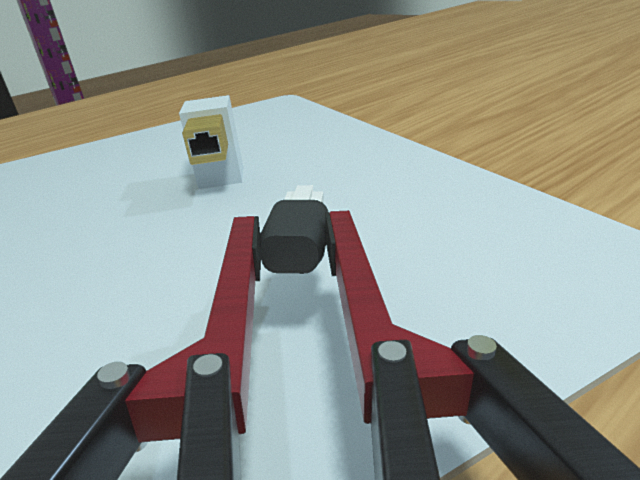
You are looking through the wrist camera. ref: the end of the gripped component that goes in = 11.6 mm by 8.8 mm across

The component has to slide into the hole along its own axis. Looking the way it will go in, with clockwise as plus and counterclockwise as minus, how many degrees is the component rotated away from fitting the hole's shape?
+5°
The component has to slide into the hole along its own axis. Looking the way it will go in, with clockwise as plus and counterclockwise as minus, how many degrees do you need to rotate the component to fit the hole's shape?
-5°
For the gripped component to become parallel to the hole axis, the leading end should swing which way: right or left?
Left
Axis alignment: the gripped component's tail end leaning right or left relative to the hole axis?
Left
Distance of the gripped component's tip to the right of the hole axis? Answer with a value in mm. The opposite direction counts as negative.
+38.3
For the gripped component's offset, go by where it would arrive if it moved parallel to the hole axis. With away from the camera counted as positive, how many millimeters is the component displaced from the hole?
-6.6 mm
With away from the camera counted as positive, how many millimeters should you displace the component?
6.6 mm
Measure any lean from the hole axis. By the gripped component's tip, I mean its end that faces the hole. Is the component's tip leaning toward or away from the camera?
It's leaning away from the camera.
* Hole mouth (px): (204, 145)
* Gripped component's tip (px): (305, 201)
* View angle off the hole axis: 20 degrees
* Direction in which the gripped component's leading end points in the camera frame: [0.08, -0.42, 0.90]
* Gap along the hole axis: 65.5 mm
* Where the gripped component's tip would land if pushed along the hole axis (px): (293, 137)
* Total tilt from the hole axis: 12 degrees
